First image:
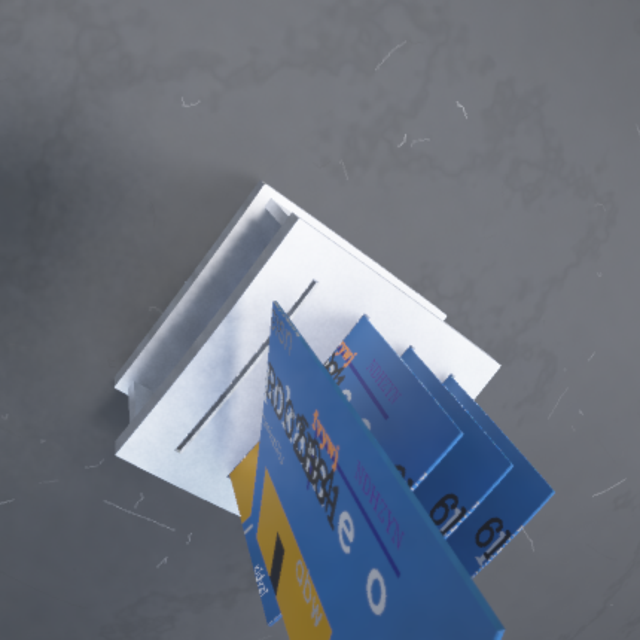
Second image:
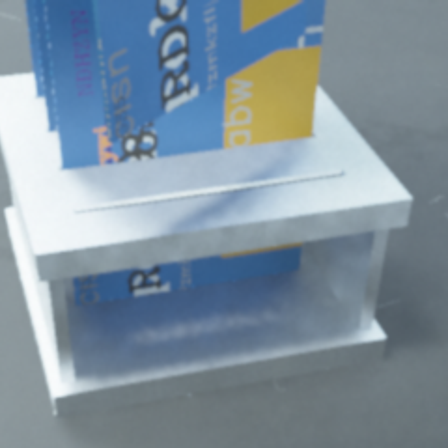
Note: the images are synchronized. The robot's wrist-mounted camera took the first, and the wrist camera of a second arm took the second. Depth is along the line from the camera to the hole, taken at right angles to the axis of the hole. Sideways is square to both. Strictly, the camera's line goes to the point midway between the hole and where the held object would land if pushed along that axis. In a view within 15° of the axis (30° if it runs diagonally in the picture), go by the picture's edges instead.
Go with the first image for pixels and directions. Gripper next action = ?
Turn the held piece 34 degrees clockwise, as seen from its tail end. Then push it straight in.
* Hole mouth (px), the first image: (245, 371)
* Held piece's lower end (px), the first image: (263, 419)
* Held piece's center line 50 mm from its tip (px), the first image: (336, 583)
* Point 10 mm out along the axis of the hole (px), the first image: (253, 392)
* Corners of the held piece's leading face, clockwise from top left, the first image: (271, 307), (276, 307), (254, 513), (250, 513)
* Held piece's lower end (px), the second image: (214, 85)
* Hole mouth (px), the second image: (212, 191)
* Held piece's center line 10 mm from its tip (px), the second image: (213, 29)
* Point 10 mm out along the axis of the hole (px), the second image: (213, 143)
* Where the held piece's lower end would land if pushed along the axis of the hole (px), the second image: (212, 191)
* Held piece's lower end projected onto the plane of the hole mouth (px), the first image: (245, 371)
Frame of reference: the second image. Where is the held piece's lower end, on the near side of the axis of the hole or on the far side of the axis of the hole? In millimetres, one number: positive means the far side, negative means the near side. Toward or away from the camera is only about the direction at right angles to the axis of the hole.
0
